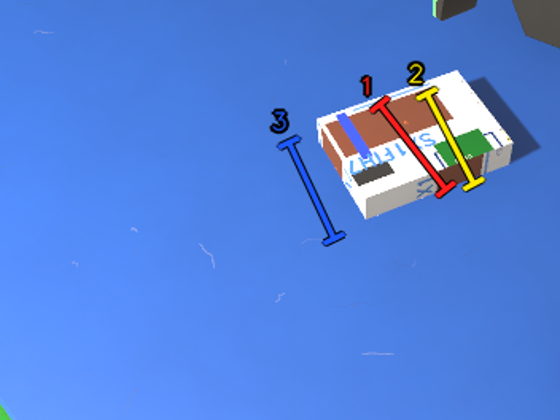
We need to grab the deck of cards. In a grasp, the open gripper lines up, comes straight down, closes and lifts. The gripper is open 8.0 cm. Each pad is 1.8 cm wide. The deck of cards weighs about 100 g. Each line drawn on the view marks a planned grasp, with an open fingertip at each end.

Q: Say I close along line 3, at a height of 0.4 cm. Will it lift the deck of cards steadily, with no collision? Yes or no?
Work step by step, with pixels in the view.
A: Open fingertips: (289, 142) and (334, 238)
Way in: clear.
Between the pads: nothing. They close 1.0 cm to the side of it.
Answer: No
